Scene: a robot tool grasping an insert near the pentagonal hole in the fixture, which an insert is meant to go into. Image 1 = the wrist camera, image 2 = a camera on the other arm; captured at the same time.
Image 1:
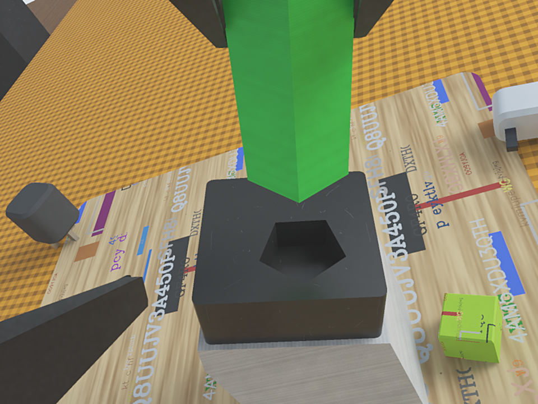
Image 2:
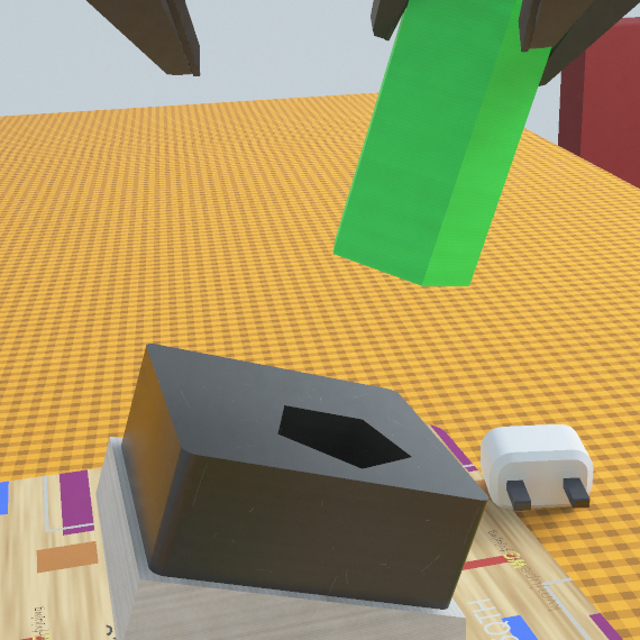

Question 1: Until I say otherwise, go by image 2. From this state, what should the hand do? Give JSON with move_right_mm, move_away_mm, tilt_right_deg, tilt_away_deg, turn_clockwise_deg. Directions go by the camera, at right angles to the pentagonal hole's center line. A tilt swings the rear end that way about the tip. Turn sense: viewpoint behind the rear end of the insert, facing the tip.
{"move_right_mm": 0.0, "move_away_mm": 0.0, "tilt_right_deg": 0, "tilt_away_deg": 0, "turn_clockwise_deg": 0}
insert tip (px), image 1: [297, 166]
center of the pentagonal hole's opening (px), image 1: [301, 247]
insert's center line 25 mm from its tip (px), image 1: [293, 99]
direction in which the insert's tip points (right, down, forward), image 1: [0.08, 0.71, 0.70]
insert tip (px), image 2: [394, 263]
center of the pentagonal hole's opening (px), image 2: [340, 436]
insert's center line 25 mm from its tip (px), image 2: [432, 147]
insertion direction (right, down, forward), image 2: [-0.28, 0.91, 0.30]
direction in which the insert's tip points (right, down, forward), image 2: [-0.28, 0.91, 0.30]
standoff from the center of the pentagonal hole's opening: 40.2 mm
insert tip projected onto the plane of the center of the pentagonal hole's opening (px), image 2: [340, 436]
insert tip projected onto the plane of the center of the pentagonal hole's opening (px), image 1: [301, 247]
